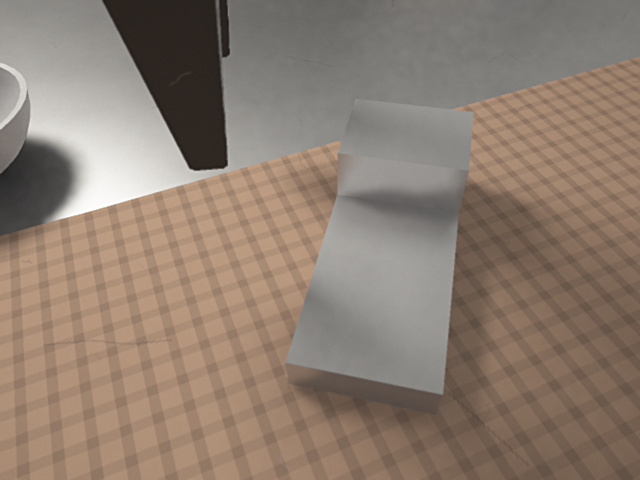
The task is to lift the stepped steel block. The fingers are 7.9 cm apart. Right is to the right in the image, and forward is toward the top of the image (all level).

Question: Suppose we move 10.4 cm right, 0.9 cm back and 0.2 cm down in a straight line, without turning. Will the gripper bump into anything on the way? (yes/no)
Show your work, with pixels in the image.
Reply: Path of the gripper's tip: (212, 106) to (464, 118)
Height above the table: 5.2 cm to 5.0 cm
Nothing is in the way.
Answer: no
